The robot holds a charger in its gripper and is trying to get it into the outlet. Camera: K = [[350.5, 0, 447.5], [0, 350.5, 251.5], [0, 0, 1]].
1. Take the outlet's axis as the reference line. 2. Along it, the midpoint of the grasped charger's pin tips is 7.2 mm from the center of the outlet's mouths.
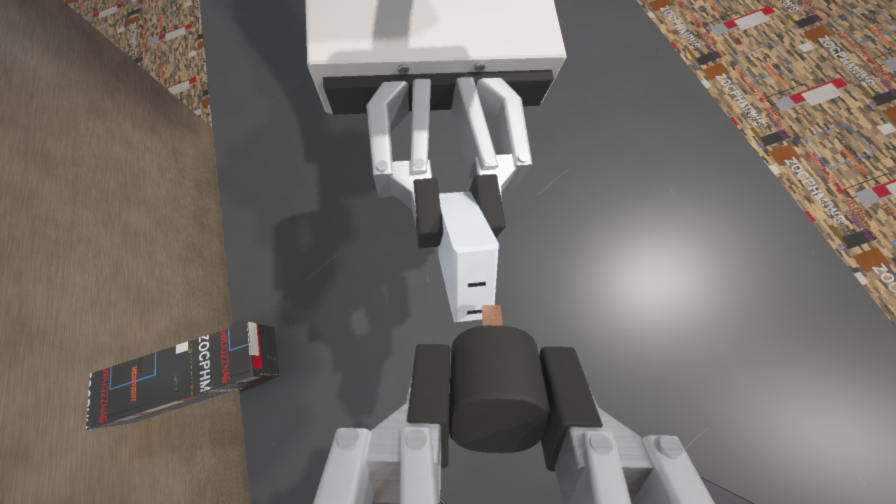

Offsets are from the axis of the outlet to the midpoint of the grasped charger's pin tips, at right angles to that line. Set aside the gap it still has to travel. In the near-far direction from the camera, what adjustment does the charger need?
Move it nearer the camera.
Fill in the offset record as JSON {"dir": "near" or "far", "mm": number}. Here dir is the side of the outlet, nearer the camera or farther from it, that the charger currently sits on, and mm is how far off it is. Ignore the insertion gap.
{"dir": "far", "mm": 4.4}
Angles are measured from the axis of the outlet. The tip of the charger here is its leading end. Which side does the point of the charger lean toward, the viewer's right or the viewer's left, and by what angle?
The viewer's right, 12°
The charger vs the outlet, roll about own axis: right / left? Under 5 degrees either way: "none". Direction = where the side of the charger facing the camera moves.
none
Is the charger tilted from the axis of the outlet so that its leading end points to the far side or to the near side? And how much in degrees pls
near side, 2 degrees
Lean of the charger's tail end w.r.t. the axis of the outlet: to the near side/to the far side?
far side
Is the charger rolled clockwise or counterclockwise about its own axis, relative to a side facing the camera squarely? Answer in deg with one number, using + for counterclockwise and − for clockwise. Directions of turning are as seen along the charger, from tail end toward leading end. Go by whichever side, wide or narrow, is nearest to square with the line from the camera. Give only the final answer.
-8
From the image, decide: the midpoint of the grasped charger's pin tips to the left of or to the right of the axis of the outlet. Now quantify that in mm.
right, 2.1 mm
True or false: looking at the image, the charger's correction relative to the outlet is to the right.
False
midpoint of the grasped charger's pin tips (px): [489, 318]
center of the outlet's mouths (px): [476, 298]
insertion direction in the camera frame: [-0.15, -0.52, 0.84]
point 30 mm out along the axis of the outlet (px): [498, 363]
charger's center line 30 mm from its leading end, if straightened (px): [515, 391]
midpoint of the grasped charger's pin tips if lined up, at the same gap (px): [480, 311]
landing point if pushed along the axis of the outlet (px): [484, 305]
